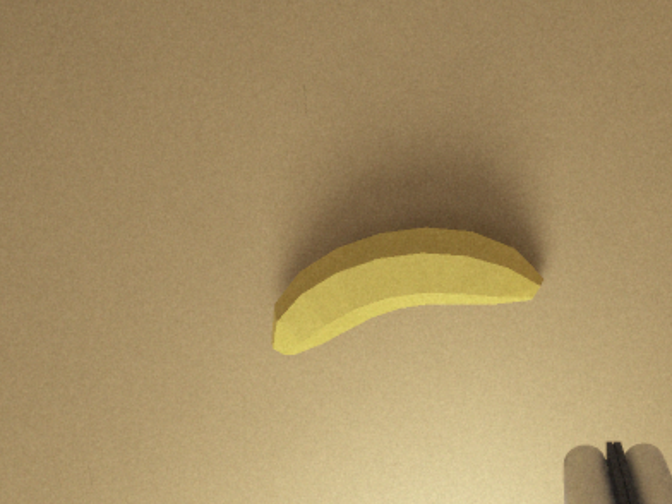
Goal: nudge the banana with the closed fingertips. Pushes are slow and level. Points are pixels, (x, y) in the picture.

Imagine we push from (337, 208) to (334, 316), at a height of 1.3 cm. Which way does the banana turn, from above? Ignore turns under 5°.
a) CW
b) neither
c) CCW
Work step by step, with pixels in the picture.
In the picture, it goes mostly down.
The center of mass is at (394, 282).
The push's line passes left of the center of mass.
Pushing down, left of the center of mass, turns it counterclockwise.
Answer: c
